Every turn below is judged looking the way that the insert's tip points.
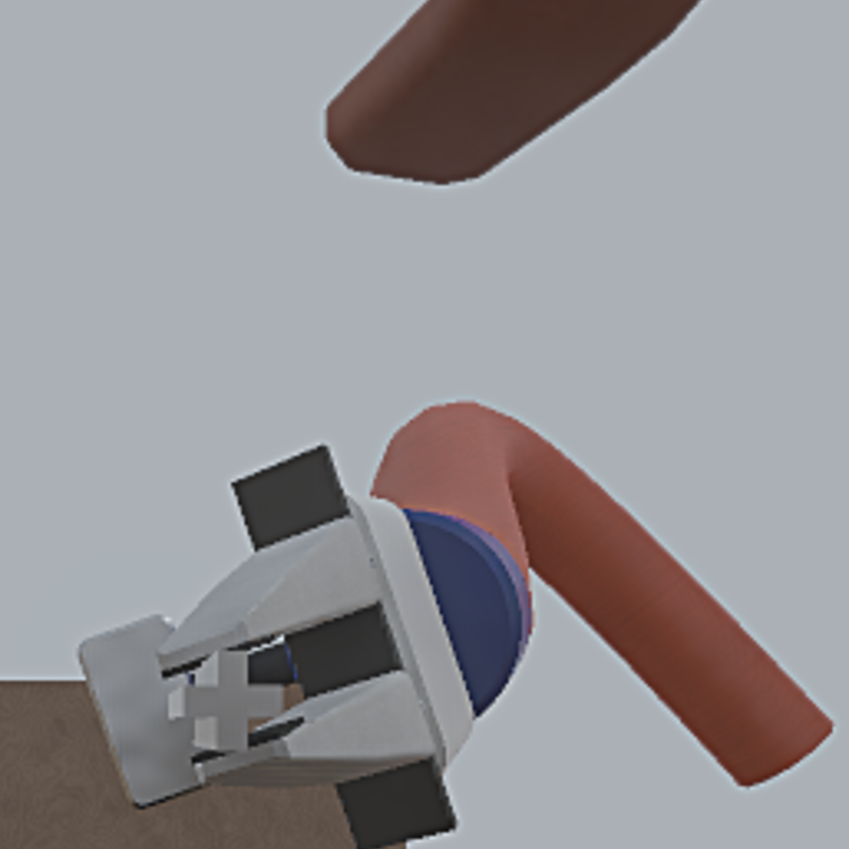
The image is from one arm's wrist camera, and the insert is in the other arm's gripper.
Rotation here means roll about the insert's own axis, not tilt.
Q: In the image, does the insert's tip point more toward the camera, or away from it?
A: Toward
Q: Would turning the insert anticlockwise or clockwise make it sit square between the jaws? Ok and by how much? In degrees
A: 19° clockwise
